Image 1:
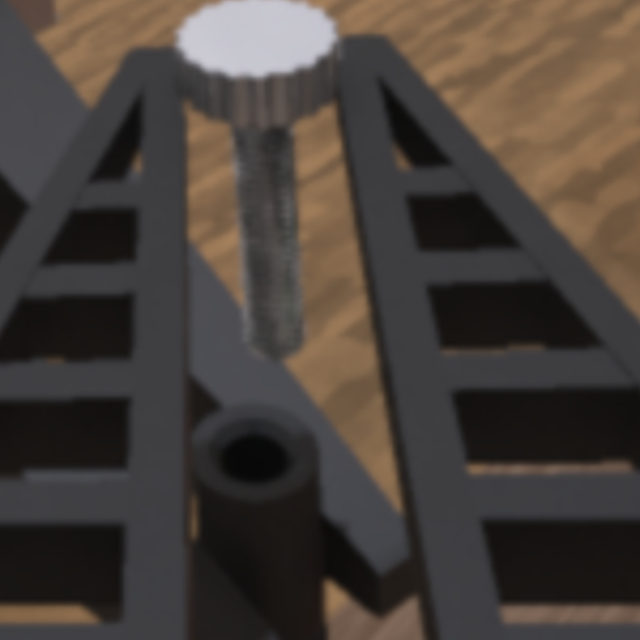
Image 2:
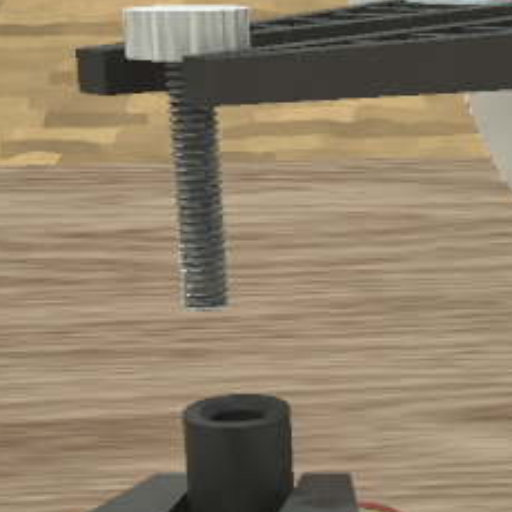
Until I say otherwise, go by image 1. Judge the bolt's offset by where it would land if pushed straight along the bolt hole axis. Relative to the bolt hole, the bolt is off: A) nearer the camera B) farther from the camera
B

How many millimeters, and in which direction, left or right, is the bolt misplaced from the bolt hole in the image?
2.4 mm, right

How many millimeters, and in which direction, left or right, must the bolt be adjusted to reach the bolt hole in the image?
2.4 mm, left
